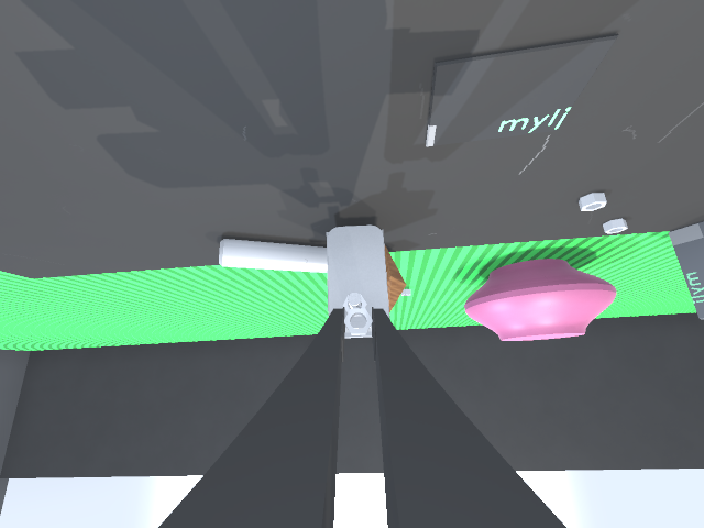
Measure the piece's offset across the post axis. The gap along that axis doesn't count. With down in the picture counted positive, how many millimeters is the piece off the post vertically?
11 mm
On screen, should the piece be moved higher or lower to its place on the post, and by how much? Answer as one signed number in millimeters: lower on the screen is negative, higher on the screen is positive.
+11 mm
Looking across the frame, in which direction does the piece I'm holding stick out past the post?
To the right.
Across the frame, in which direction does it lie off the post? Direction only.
right
